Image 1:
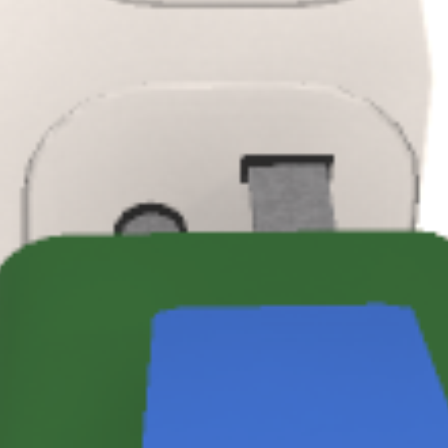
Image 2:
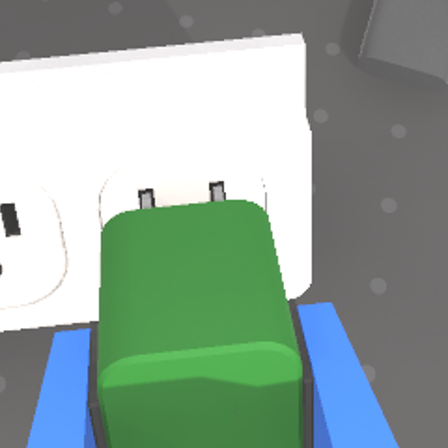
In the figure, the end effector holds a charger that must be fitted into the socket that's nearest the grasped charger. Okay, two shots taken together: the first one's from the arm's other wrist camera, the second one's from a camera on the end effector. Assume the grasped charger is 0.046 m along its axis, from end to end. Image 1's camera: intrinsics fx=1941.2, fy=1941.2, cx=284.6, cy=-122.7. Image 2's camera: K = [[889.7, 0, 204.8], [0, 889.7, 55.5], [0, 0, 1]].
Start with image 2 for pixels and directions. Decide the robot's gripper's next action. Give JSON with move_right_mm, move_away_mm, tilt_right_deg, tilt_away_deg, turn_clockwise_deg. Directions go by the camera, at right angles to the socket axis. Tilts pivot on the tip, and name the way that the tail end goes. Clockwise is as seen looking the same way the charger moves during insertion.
{"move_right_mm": 0.0, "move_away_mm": 0.0, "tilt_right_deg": 0, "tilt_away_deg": 0, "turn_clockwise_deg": 0}
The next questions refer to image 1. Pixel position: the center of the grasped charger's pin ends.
(221, 231)
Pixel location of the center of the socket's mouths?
(221, 230)
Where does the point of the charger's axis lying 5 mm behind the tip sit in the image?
(224, 272)
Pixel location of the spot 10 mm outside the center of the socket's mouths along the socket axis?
(227, 313)
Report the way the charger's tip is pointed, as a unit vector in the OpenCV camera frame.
[-0.08, -0.50, 0.86]
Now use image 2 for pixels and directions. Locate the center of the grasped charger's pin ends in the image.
(185, 224)
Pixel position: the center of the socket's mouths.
(184, 223)
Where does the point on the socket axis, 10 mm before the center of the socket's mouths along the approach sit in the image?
(188, 262)
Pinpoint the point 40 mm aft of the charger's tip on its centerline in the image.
(203, 408)
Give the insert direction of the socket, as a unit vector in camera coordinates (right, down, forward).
[-0.08, -0.50, 0.86]
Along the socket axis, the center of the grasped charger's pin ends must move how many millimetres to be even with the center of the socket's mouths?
0 mm
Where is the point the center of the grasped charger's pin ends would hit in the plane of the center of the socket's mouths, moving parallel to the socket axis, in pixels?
(184, 223)
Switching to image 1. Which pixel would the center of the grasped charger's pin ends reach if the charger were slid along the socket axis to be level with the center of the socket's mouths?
(221, 230)
